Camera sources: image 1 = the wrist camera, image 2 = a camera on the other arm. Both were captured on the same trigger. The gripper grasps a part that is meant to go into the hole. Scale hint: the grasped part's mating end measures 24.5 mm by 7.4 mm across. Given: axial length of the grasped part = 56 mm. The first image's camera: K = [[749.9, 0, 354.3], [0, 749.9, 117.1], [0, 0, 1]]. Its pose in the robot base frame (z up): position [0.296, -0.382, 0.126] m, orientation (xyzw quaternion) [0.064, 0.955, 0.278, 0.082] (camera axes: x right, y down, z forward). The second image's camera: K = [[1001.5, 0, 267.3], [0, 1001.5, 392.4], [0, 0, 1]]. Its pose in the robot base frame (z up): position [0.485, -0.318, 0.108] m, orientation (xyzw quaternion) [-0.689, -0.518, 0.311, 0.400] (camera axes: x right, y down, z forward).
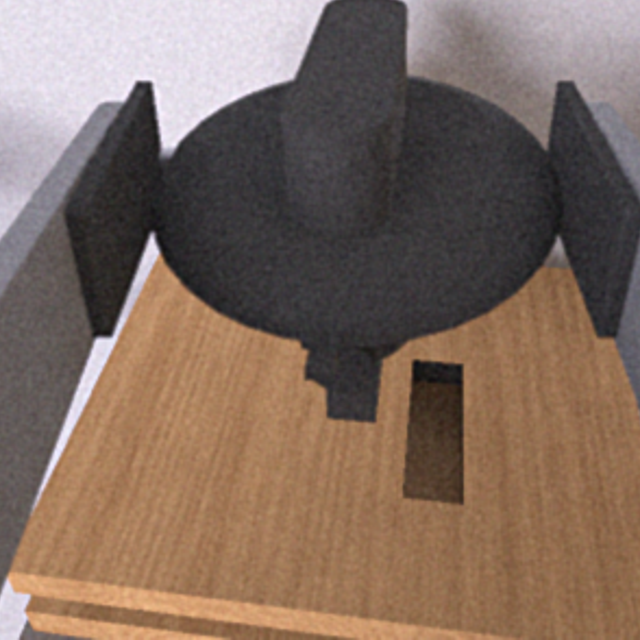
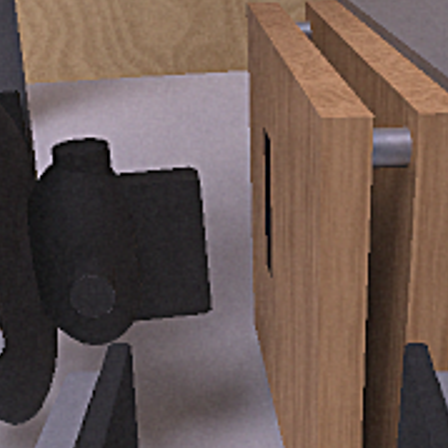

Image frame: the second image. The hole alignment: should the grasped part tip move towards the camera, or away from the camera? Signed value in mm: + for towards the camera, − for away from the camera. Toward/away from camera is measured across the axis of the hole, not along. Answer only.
-12
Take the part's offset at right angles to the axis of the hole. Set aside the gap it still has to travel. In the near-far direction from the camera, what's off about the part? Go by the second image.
It's too near the camera.
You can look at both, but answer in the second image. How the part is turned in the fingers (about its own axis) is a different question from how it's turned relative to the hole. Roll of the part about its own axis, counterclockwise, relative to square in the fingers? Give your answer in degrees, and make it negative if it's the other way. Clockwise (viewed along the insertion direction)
-7
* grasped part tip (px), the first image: [361, 360]
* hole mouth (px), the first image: [435, 425]
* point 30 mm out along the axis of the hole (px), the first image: [446, 299]
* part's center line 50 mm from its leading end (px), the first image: [354, 91]
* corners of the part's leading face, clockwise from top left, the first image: [348, 307], [388, 310], [375, 423], [328, 419]
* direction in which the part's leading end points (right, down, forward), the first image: [0.02, 0.86, 0.51]
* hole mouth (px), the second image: [268, 204]
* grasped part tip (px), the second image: [204, 240]
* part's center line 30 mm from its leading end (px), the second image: [32, 258]
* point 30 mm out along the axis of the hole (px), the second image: [106, 212]
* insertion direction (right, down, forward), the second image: [0.99, -0.07, 0.09]
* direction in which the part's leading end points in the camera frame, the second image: [0.99, -0.11, 0.09]
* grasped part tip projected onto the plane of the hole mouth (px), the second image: [276, 236]
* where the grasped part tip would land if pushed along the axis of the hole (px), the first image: [361, 409]
